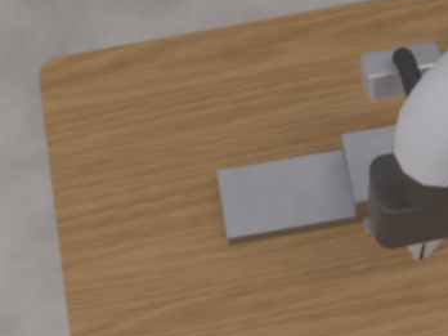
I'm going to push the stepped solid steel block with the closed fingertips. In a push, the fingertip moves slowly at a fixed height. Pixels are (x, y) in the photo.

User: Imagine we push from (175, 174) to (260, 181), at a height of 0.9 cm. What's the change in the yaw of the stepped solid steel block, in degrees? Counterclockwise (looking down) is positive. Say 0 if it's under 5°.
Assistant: 0
